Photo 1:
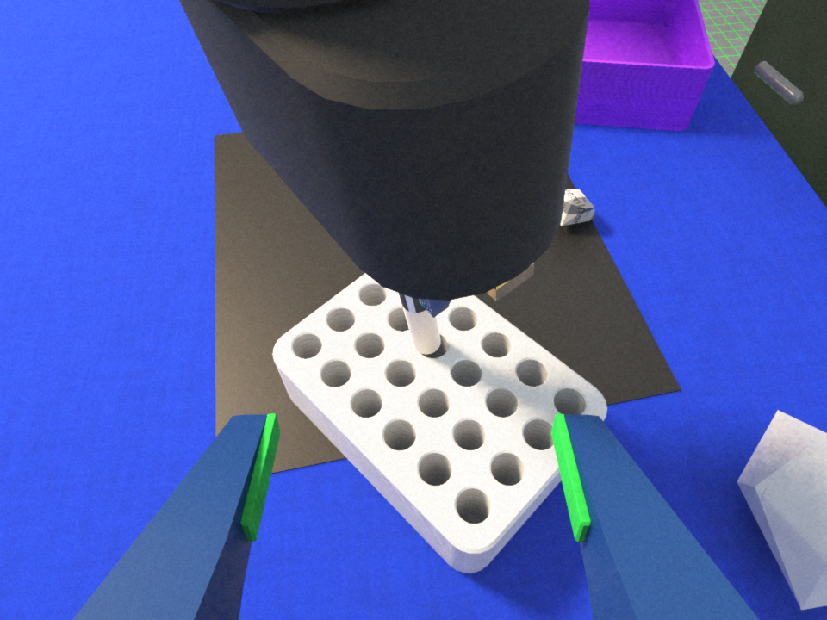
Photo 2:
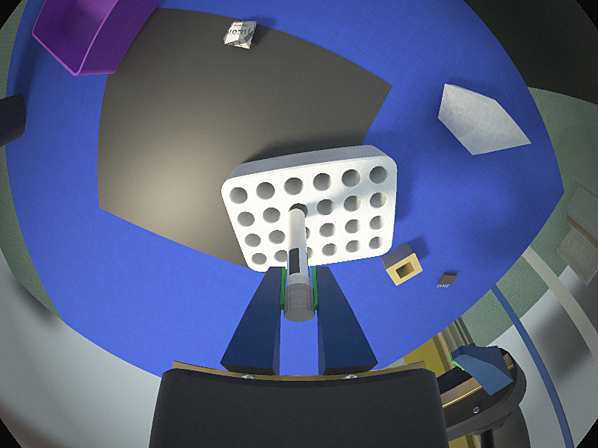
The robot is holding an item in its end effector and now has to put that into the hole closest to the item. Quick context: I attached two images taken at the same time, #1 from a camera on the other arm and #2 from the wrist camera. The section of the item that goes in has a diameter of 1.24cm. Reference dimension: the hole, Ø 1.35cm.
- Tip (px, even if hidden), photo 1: (427, 342)
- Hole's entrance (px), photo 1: (433, 344)
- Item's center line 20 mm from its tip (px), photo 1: (422, 322)
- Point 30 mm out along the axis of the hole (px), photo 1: (434, 306)
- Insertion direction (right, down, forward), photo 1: [0.02, 0.58, 0.81]
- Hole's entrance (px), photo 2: (298, 211)
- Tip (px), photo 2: (296, 214)
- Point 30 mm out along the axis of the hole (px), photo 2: (299, 235)
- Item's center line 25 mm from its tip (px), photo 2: (296, 238)
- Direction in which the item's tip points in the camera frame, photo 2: [-0.03, -0.65, 0.76]
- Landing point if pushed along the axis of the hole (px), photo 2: (296, 214)
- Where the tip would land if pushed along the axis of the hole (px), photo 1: (427, 343)
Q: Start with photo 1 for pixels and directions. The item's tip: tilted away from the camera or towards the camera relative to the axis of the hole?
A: Away
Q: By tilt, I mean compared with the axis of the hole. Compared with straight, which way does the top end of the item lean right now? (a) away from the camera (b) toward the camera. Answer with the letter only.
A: b
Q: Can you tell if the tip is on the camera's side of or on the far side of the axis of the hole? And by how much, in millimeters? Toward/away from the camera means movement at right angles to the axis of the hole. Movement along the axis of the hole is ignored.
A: 0.3 mm to the far side
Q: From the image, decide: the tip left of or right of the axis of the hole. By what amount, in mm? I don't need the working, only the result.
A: 2.8 mm left
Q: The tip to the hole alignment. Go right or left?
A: Right
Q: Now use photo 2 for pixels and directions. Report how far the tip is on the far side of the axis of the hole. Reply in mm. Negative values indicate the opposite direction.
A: 2.0
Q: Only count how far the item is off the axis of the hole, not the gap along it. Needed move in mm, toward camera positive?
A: 2.0 mm
